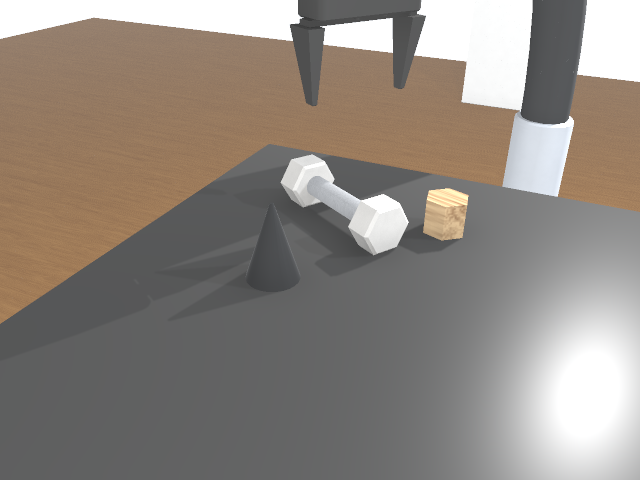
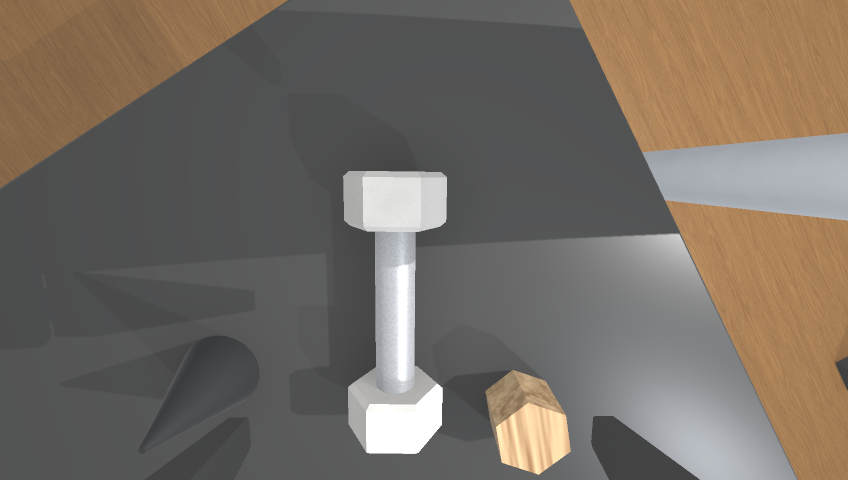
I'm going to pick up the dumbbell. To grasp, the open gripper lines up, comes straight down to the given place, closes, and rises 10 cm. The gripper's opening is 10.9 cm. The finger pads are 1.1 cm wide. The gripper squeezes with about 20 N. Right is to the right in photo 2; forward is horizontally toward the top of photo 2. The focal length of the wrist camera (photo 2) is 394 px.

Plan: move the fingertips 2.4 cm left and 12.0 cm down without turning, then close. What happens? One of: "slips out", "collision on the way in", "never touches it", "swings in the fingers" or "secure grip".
secure grip

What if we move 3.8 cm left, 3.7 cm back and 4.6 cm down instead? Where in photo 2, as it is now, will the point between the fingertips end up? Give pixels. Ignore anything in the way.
[335, 440]

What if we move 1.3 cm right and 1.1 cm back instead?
[463, 461]

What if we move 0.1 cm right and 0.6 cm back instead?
[426, 448]

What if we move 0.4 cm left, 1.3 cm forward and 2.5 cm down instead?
[411, 356]

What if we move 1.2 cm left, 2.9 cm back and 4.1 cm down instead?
[393, 430]
